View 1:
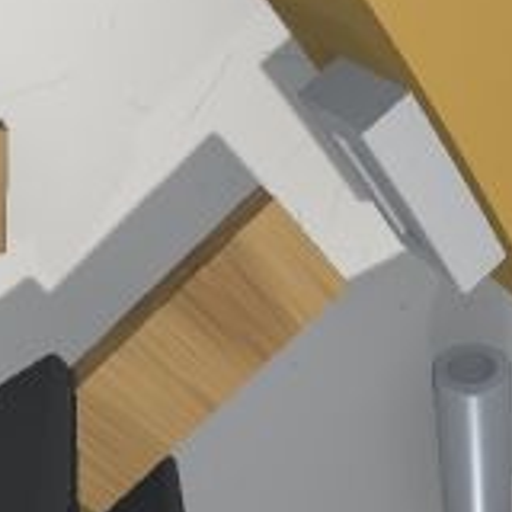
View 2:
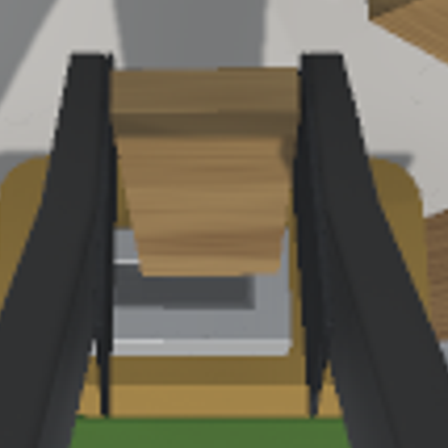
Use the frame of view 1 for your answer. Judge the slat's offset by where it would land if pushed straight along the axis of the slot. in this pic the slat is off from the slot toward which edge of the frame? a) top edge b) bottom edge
a
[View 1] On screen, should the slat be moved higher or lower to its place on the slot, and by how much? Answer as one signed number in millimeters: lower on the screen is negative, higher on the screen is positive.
-3.3 mm
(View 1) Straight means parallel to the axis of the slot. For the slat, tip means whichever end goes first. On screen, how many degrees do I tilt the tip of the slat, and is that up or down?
2°, down
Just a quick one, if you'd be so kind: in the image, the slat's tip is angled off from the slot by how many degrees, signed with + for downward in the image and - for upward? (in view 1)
-2°
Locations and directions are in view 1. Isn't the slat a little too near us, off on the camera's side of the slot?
Yes
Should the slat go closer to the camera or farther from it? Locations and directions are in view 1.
Farther
